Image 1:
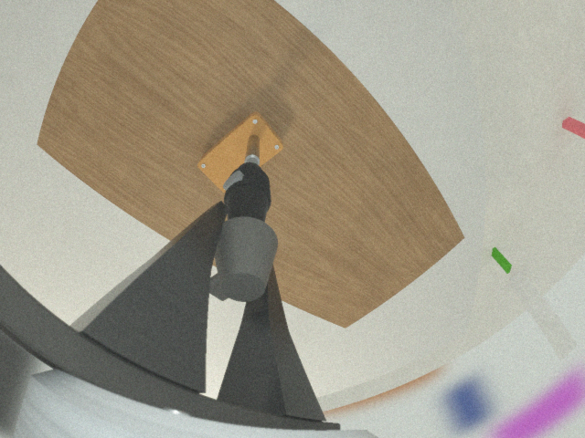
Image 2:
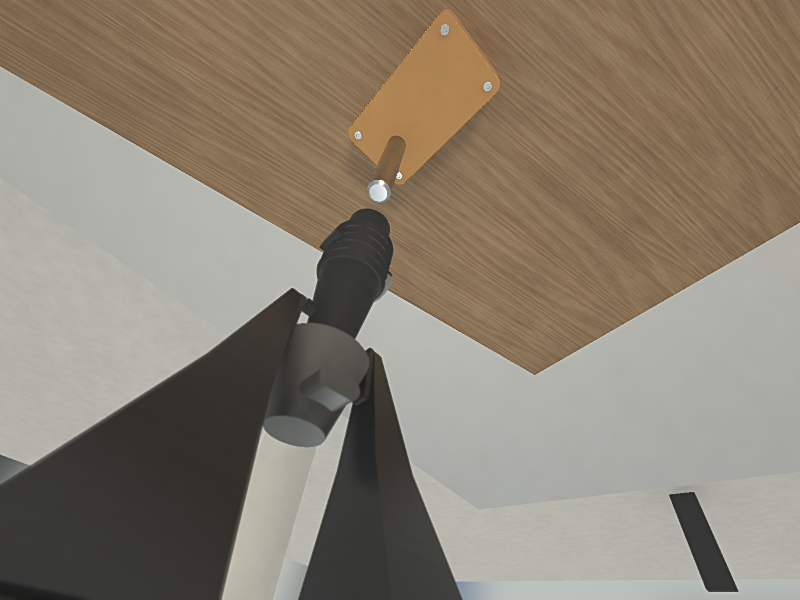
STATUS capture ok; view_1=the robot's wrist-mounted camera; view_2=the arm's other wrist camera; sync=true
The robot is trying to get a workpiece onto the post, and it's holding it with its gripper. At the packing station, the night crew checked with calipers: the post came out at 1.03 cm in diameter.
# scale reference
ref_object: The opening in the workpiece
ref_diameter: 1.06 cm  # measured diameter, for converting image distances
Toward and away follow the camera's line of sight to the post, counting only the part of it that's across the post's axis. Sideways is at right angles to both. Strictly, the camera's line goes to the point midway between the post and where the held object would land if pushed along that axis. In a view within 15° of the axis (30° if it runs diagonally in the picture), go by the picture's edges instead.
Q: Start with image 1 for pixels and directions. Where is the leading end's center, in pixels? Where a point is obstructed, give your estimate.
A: [249, 174]
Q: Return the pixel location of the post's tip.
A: [252, 162]
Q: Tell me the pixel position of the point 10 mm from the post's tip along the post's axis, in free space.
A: [251, 168]
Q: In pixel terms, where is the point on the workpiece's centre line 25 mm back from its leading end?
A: [247, 195]
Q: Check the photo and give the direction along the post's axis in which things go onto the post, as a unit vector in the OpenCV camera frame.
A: [-0.12, -0.55, 0.83]
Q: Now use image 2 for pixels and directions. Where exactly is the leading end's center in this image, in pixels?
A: [369, 227]
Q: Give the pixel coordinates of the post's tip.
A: [378, 193]
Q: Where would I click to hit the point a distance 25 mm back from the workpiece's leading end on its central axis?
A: [354, 267]
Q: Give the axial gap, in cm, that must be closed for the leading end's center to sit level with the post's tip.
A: 2.5 cm
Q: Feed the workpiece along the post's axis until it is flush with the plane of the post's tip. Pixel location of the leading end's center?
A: [380, 197]
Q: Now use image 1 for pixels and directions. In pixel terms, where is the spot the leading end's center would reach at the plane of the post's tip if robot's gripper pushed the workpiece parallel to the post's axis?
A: [250, 160]
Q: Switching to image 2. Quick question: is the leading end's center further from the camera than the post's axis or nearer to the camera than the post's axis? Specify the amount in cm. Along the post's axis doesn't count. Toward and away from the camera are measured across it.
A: 0.1 cm further
